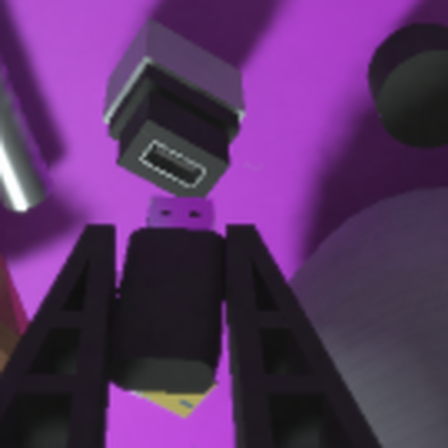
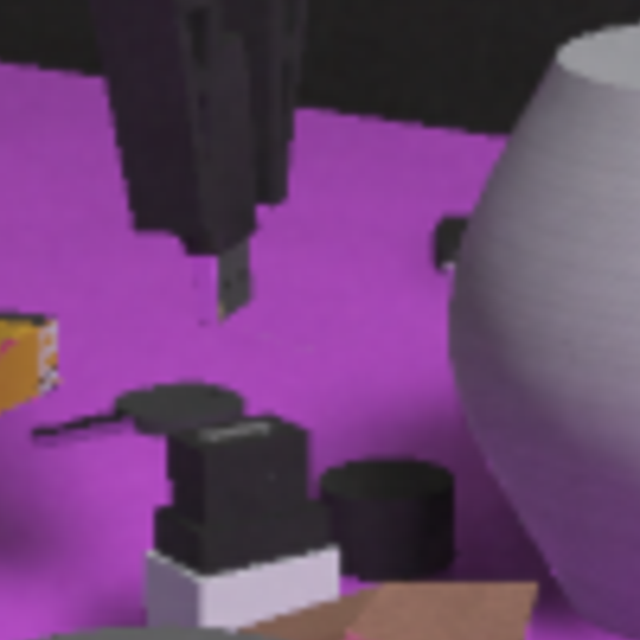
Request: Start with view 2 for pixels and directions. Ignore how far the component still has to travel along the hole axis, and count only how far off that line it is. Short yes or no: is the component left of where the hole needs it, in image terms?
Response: Yes
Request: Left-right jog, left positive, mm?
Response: -1.8 mm
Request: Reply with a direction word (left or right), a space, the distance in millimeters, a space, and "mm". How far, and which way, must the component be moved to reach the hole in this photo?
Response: right 1.8 mm
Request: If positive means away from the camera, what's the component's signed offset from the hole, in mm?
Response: +3.0 mm
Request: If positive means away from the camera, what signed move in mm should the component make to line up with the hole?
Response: -3.0 mm
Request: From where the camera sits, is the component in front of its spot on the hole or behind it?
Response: behind
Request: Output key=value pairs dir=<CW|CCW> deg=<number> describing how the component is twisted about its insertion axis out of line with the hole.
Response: dir=CCW deg=32.0
